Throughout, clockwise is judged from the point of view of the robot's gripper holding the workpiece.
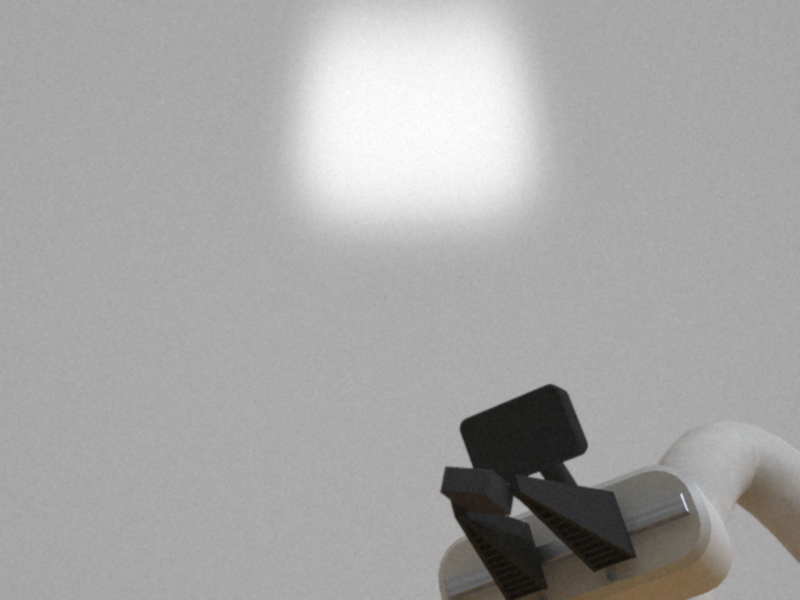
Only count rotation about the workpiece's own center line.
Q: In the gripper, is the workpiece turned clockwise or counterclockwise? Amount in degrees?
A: counterclockwise, 25.2°
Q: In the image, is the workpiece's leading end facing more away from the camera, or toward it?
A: toward
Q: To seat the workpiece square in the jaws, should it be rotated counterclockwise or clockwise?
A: clockwise
